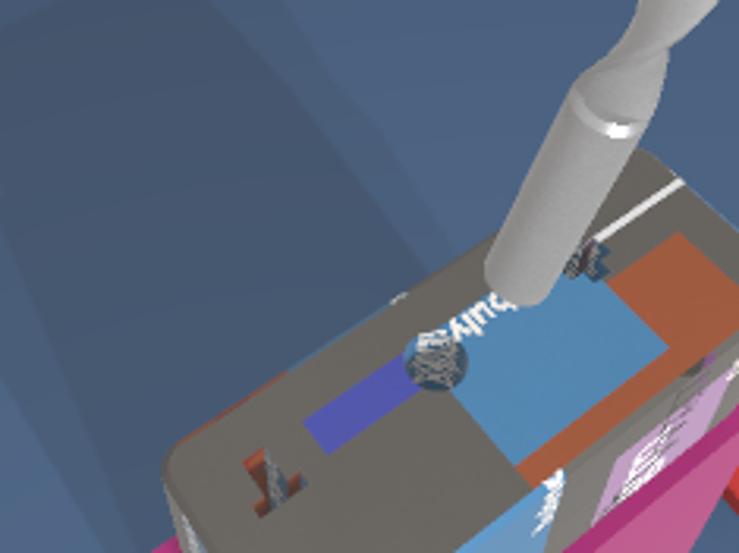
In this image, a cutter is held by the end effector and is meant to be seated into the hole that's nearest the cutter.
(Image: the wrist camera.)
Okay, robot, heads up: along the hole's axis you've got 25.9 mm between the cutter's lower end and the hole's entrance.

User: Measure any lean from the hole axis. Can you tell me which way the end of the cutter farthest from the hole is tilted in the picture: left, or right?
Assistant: Right
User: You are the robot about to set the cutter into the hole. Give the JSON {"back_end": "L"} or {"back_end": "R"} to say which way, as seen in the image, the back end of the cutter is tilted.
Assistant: {"back_end": "R"}
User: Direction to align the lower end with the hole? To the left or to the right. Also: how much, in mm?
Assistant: Left, 9.3 mm
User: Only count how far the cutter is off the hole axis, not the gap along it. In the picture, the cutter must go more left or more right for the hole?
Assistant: More left
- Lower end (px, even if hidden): (515, 278)
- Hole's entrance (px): (435, 360)
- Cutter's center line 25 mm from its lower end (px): (574, 169)
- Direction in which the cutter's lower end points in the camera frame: [-0.16, 0.67, 0.72]
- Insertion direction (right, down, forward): [0.02, 0.69, 0.73]
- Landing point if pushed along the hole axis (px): (498, 370)
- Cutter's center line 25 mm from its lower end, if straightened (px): (536, 167)
